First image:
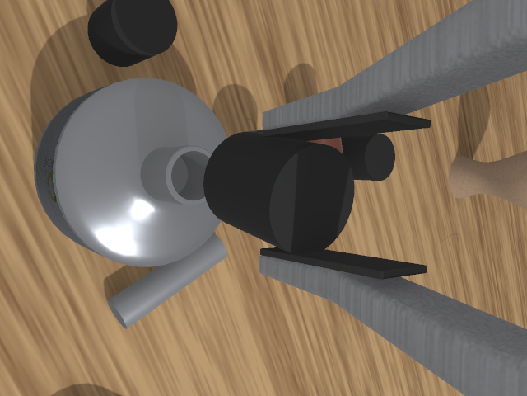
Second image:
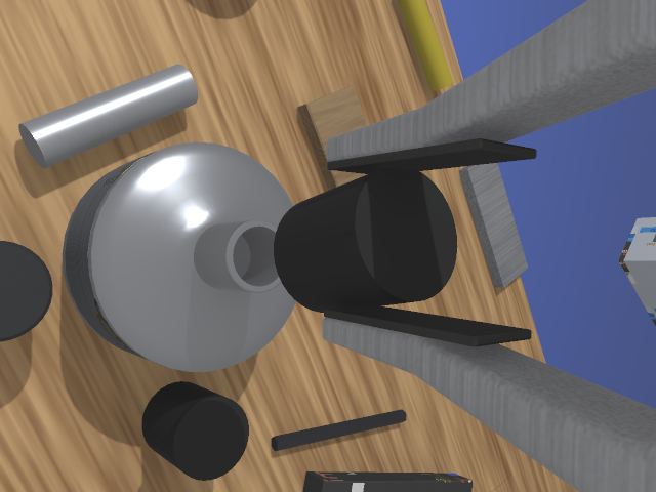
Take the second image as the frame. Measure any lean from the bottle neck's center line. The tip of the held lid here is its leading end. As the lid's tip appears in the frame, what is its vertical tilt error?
Tip tilted down
